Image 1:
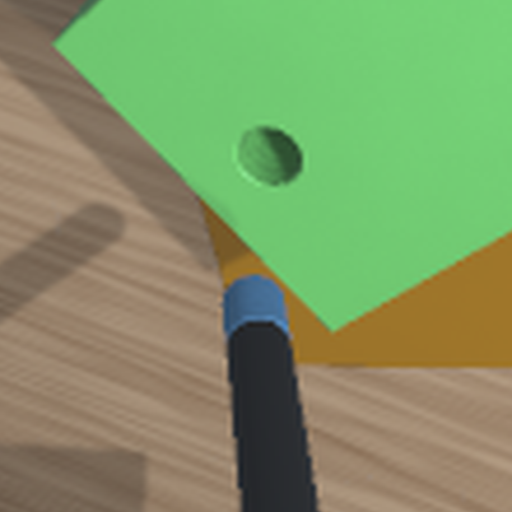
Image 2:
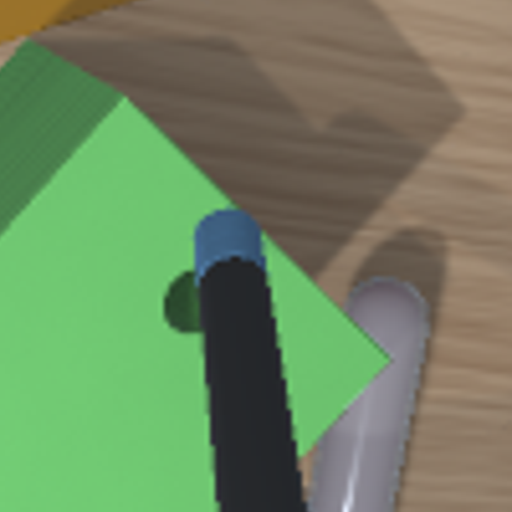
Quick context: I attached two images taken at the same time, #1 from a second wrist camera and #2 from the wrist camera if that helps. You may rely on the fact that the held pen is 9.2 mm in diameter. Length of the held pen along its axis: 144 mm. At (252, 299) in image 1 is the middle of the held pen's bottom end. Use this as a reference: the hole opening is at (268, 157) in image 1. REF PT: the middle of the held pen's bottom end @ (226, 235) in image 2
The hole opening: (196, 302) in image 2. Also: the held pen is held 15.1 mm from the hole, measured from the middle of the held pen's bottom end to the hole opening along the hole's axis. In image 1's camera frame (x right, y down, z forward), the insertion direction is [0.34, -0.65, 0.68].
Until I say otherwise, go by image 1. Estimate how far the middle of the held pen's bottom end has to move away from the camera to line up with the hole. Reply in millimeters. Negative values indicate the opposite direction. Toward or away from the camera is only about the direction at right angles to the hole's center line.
-13.3

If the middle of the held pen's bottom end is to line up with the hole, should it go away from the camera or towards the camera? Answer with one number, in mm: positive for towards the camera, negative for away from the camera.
+13.3

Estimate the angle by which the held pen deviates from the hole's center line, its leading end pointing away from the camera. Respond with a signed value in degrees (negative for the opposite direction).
+18

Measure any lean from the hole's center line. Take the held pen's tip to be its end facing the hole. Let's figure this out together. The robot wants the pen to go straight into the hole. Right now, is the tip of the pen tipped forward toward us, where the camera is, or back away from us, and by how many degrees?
Back away from us, 18 degrees.

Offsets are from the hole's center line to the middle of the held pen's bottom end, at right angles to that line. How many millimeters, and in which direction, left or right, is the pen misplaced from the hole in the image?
7.4 mm, right
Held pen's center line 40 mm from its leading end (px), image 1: (272, 449)
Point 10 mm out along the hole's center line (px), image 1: (249, 194)
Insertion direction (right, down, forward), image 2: [-0.33, -0.34, 0.88]
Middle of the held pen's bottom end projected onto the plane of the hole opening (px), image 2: (184, 205)
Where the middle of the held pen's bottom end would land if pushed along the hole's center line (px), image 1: (280, 241)

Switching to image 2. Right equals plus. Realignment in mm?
2.2 mm

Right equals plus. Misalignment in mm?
-2.2 mm
